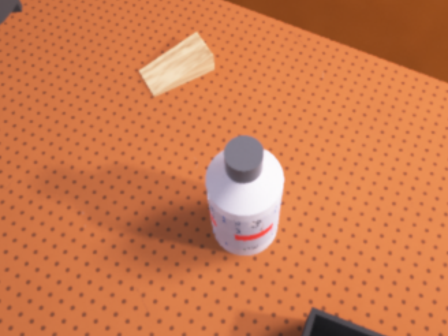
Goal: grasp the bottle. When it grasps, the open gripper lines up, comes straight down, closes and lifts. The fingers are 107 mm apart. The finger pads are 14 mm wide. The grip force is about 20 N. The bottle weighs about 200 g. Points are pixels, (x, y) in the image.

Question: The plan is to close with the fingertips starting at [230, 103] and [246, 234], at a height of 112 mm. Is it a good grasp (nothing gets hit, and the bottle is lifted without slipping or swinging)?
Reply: Yes
